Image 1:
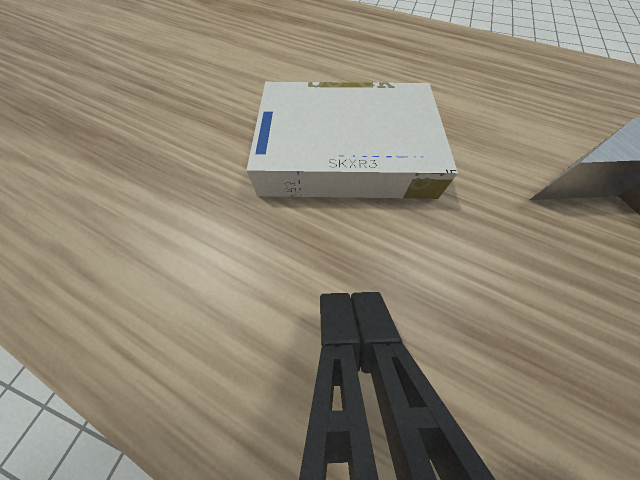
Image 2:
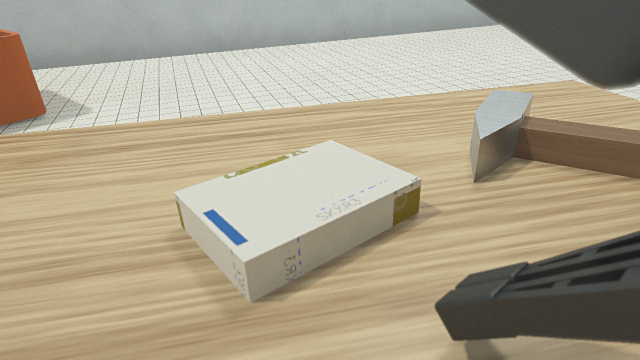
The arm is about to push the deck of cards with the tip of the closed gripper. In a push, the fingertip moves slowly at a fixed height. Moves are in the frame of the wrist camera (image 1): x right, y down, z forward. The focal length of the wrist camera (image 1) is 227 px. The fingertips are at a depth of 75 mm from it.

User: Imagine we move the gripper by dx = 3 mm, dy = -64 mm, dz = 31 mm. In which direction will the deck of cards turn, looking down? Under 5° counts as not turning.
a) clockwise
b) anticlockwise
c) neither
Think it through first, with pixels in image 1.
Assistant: The push goes from (349, 306) to (347, 150).
In image 1, it goes mostly up.
The center of mass is at (347, 137). Projected to the push's height, it's at (347, 131).
The push's line passes through the center of mass.
Pushing up, through the center of mass, slides it with almost no turn.
Answer: c
